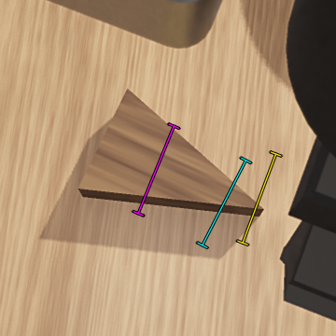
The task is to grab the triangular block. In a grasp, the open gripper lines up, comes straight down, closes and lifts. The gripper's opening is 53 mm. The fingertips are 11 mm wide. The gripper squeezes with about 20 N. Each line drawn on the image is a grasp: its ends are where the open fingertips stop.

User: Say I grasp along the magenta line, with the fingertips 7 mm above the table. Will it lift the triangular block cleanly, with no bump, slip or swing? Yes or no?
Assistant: Yes
